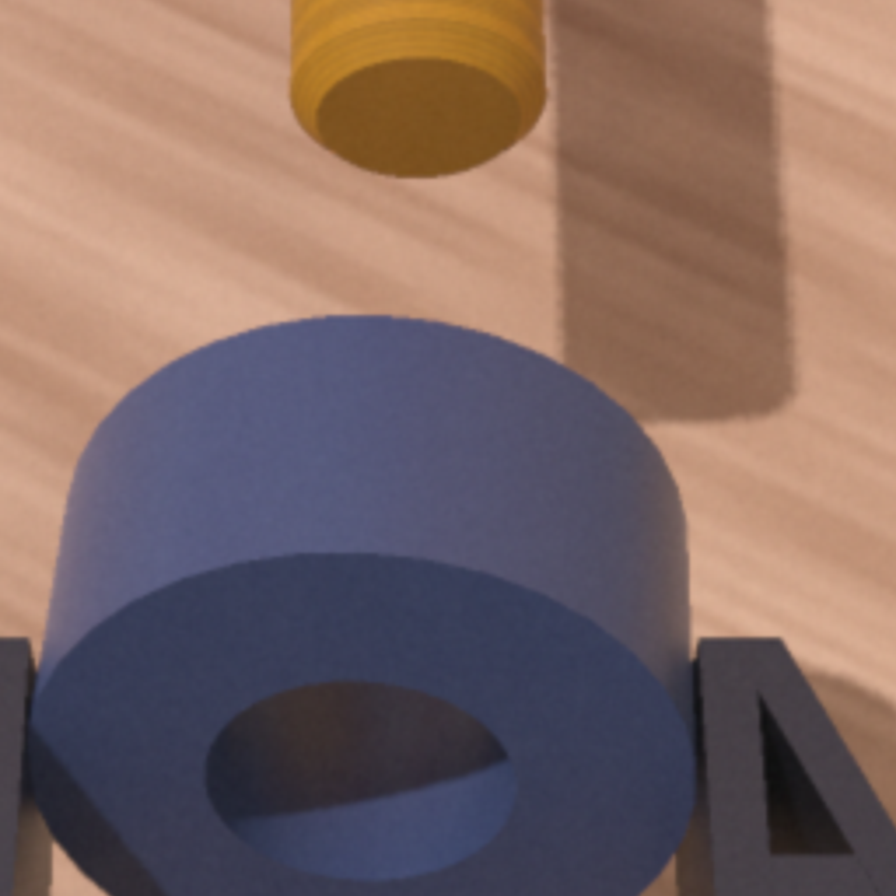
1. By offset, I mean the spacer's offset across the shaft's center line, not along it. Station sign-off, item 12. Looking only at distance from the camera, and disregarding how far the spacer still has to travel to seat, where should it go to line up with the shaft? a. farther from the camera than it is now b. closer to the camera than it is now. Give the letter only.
b
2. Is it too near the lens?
No
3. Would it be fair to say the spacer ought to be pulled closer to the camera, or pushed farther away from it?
pulled
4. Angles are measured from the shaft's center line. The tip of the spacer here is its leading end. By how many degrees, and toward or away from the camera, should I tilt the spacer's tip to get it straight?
16.6 degrees, toward the camera.
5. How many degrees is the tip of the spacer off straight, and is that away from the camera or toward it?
16.6°, away from the camera
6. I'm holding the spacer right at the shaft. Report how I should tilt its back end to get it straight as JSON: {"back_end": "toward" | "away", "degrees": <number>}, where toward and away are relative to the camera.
{"back_end": "away", "degrees": 16.6}
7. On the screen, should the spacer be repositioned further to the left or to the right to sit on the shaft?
It should be repositioned further to the right.
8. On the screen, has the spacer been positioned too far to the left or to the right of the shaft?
It has been positioned too far to the left.
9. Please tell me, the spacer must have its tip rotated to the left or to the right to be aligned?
To the left.
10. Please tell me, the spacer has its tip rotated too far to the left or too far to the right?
Too far to the right.
